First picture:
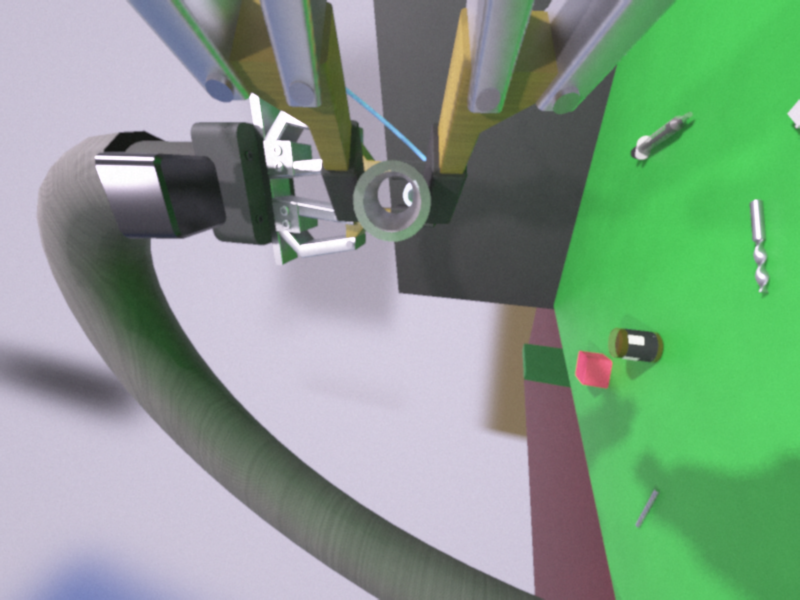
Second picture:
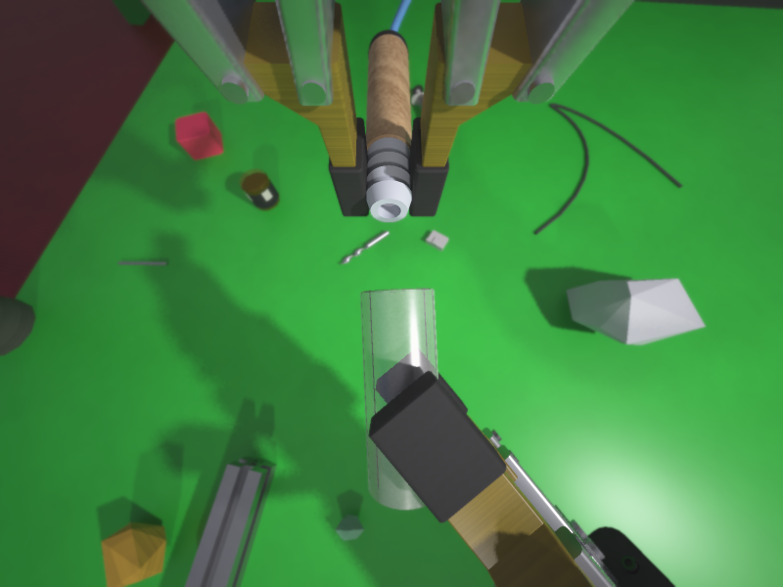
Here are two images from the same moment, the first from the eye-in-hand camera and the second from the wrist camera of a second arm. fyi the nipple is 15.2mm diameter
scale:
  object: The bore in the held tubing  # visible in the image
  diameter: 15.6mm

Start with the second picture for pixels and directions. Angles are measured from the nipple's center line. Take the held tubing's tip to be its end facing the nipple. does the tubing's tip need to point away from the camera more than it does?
yes
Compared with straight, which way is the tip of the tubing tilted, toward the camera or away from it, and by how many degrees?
Toward the camera, 19.9°
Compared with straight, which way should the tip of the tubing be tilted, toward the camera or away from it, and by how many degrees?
Away from the camera, 19.9°
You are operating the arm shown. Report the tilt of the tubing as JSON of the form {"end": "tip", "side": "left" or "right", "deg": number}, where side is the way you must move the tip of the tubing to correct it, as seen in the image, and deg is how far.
{"end": "tip", "side": "right", "deg": 2.0}
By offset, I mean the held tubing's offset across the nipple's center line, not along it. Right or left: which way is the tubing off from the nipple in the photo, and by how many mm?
Right, 2.1 mm
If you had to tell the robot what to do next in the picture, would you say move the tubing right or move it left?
I'd say move it left.
